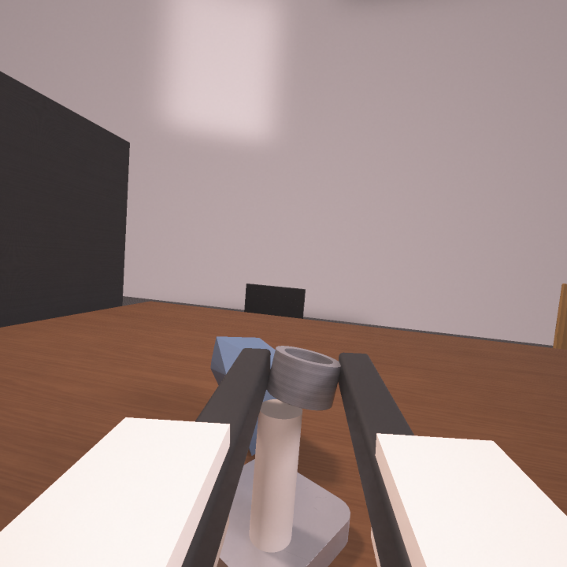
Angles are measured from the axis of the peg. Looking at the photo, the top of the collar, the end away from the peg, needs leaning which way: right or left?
left
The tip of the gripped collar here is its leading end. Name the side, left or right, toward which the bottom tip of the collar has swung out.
left
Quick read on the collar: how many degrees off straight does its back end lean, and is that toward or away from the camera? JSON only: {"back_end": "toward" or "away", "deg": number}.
{"back_end": "away", "deg": 5}
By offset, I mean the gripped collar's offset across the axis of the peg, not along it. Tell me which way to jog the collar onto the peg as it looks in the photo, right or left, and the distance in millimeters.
Left, 6.6 millimeters
